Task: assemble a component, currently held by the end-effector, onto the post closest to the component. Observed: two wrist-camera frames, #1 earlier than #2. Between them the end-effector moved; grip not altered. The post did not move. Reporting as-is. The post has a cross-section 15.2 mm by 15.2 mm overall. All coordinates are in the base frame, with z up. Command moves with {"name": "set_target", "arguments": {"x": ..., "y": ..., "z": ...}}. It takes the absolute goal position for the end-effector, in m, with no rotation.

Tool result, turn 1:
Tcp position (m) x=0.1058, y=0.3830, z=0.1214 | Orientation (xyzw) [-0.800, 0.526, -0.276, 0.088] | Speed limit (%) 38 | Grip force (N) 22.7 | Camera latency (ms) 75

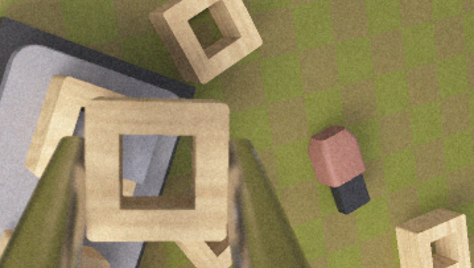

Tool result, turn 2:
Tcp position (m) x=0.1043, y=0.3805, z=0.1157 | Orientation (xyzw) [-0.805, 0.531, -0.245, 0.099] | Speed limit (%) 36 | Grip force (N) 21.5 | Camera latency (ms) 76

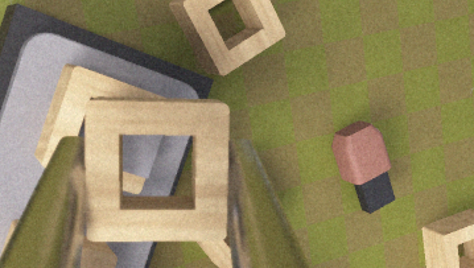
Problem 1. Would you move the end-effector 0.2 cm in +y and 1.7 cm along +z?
{"name": "set_target", "arguments": {"x": 0.1043, "y": 0.3825, "z": 0.1327}}
